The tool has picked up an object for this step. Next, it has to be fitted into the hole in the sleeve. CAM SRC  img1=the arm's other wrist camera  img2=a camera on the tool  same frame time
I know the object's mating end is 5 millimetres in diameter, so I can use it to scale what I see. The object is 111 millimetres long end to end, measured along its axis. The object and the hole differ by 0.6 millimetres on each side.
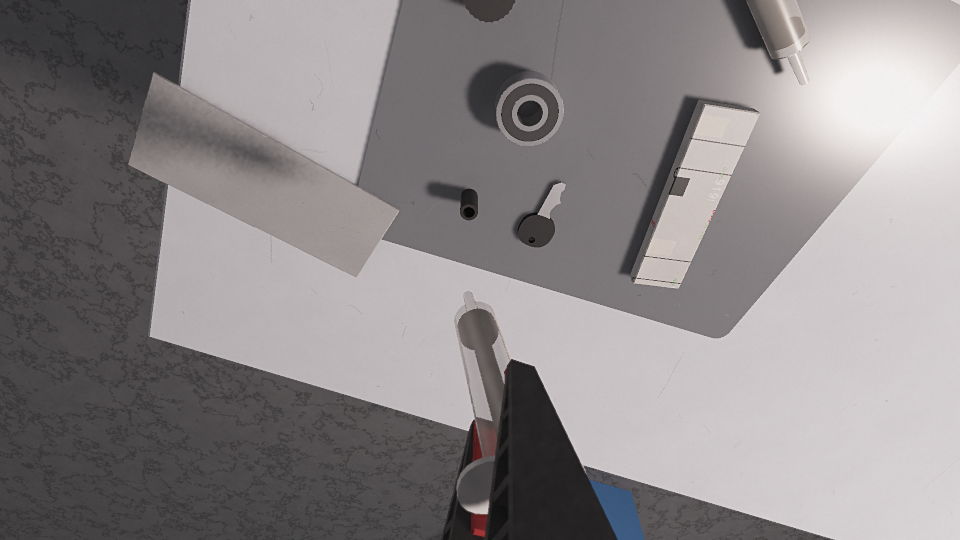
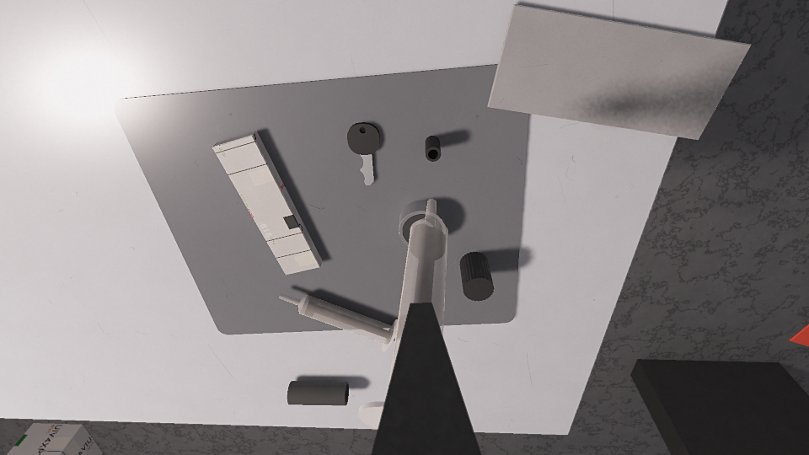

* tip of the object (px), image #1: (467, 295)
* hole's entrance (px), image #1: (468, 212)
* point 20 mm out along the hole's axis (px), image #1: (468, 231)
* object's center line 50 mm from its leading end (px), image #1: (489, 369)
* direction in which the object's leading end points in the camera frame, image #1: [-0.16, -0.43, 0.89]
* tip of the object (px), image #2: (432, 202)
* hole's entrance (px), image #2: (433, 154)
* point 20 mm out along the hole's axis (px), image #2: (434, 168)
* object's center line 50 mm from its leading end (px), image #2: (423, 290)
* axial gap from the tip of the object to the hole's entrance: 65.1 mm
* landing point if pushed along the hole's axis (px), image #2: (429, 148)
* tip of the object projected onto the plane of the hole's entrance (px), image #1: (469, 220)
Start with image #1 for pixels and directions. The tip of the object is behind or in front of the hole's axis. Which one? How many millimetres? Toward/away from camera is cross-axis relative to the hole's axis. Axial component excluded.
behind, 4.5 mm
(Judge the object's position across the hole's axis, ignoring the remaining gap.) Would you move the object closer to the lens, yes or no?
Yes
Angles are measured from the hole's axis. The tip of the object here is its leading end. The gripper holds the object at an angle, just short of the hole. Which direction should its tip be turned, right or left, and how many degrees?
Right, 9 degrees
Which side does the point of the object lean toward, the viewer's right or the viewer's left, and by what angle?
The viewer's left, 9°
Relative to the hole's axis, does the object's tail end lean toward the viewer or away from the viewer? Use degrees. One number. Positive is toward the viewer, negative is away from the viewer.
9
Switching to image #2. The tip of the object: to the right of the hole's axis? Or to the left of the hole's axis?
left
